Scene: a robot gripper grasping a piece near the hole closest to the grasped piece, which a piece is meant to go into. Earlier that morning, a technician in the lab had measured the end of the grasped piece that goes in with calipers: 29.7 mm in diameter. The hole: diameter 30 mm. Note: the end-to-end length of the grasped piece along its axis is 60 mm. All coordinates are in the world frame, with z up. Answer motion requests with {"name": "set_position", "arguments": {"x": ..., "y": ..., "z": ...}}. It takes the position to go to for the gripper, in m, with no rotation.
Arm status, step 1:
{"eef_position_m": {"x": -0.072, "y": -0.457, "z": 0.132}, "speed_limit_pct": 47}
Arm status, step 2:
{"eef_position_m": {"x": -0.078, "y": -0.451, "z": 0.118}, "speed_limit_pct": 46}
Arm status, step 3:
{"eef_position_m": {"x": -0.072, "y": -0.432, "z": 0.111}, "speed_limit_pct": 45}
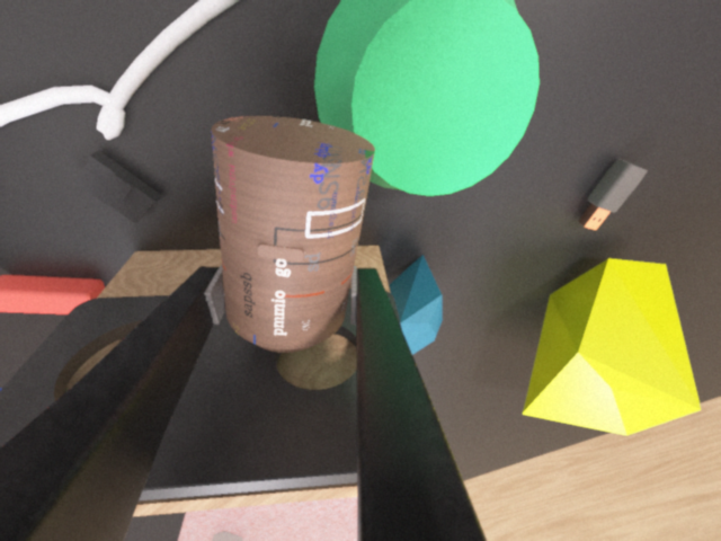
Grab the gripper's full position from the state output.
{"x": -0.072, "y": -0.432, "z": 0.111}
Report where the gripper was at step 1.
{"x": -0.072, "y": -0.457, "z": 0.132}
